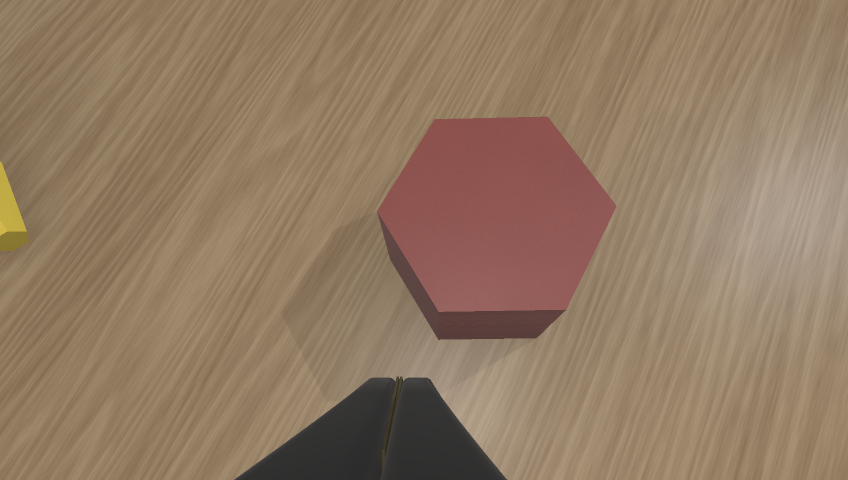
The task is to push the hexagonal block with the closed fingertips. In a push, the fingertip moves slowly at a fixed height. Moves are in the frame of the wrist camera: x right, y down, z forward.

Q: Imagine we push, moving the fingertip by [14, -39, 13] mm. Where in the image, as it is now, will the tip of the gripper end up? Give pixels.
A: [456, 233]

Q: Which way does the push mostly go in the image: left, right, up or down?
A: up

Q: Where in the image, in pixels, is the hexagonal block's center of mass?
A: [489, 236]

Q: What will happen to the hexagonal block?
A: It slides, and turns clockwise by about 10° (seen from above).

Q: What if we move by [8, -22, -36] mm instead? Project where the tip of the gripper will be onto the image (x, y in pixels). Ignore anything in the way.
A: [437, 329]

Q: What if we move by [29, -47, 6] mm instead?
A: [517, 201]

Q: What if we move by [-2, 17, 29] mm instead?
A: [395, 428]

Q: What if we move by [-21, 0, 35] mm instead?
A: [334, 363]

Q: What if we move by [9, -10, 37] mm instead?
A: [434, 329]

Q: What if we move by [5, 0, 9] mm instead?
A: [421, 387]
